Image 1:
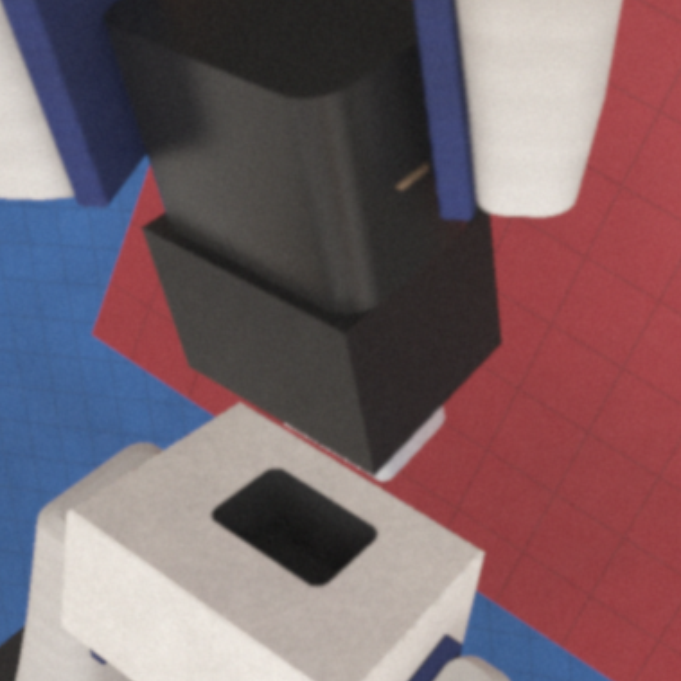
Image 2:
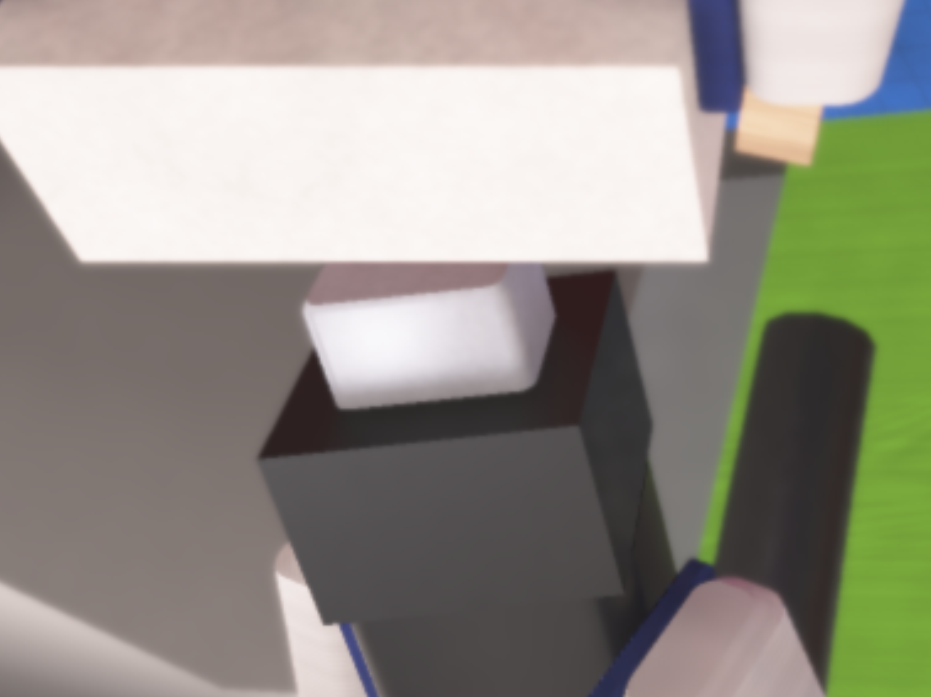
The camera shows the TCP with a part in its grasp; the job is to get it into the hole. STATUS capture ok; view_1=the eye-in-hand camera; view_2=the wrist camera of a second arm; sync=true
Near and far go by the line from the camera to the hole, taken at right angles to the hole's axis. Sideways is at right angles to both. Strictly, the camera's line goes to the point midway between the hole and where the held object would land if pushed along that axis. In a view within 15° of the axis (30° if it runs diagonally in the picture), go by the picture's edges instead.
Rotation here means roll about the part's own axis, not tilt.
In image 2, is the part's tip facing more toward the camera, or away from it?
toward
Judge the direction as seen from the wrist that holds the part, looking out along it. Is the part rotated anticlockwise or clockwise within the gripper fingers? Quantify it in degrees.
clockwise, 28.7 deg
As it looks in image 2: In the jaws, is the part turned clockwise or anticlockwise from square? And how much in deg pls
anticlockwise, 28.7 deg
